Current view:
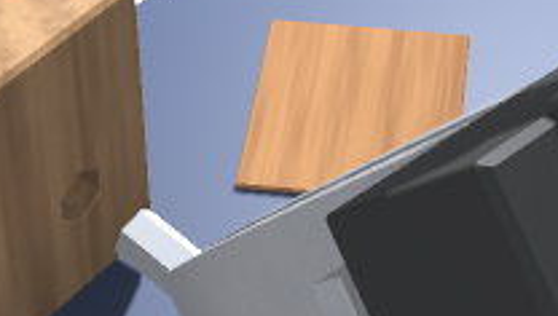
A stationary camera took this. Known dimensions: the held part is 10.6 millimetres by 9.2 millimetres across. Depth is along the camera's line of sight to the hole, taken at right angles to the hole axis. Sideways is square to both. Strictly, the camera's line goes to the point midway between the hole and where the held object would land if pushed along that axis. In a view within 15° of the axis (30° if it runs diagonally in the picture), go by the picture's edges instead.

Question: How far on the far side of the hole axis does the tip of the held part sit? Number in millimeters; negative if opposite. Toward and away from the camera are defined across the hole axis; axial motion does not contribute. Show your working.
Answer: Tip at [132, 230], hole at [82, 195]
Gap along the axis ≈ 8.4 mm
Pushed straight in, it lands at [101, 210]
Its miss has a component of 24.4 px away from the camera
Scale that way ≈ 2.62 px/mm
Offset = 24.4 / 2.62 = 9.3 mm
=> 9.3
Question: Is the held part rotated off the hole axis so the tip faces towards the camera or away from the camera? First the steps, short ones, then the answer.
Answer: If it were straight, the held part would be seen about 60° from end-on
It's seen about 70° from end-on
Its tail end leans 70 - 60 = 10° away from the camera, so its tip points towards the camera
=> towards
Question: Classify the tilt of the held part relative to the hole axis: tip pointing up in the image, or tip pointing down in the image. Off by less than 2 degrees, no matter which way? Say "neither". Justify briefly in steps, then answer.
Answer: Tip at [132, 230]
10 mm back along its center line: [170, 261]
If it were straight, that would be at [170, 255]
The difference has a component of 5.2 px down in the image
At about 5.37 px/mm, that's 5.2 / 5.37 = 1.0 mm
Its tail end leans asin(1.0 / 10) = 6° that way, so its tip points up in the image
=> up
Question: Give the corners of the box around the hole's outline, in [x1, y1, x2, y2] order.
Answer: [62, 169, 101, 221]
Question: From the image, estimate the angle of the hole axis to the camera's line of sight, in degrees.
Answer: 59 degrees
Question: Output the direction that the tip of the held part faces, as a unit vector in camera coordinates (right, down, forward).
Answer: [-0.77, -0.49, 0.40]
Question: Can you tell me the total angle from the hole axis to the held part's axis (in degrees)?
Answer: 11 degrees
